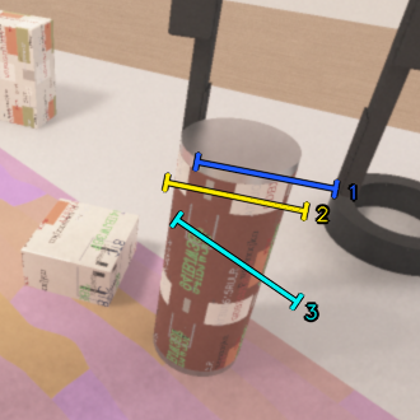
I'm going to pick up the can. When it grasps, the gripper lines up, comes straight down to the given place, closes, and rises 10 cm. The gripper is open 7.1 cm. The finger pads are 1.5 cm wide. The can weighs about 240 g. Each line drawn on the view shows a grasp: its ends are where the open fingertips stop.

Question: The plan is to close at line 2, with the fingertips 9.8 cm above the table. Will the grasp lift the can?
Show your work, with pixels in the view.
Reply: Open fingertips: (166, 182) and (305, 211)
Way in: clear.
The fingers overlap it by 3.6 cm from their tips.
Width at the pads: 5.0 cm
Once gripped, the pads press on it about 20° from head-on.
Weight: about 240 g
Center of mass: (214, 259), 1.4 cm horizontally from the middle of where it's gripped
The pads can hold that.
Answer: Yes
